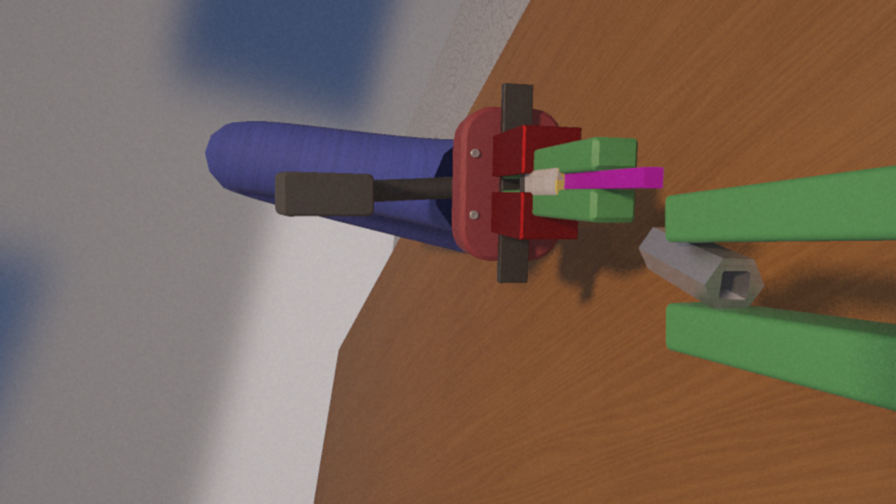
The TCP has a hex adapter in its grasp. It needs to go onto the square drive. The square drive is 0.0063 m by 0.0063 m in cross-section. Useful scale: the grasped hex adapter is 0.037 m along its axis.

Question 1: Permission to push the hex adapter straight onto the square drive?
No. Tilt the hex adapter's tail end 8° up in the image and 7° away from the camera, pivoting on its leading end. Move the hex adapter 20.8 mm up in the image. Then slide it straight on.
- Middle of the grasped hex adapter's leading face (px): [661, 248]
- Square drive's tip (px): [653, 177]
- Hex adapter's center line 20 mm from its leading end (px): [696, 265]
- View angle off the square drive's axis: 31°
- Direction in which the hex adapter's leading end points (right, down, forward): [-0.08, -0.22, 0.97]
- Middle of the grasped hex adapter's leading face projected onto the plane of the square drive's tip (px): [647, 245]
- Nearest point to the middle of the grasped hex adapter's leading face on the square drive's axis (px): [668, 176]
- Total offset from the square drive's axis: 20.8 mm
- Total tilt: 10°
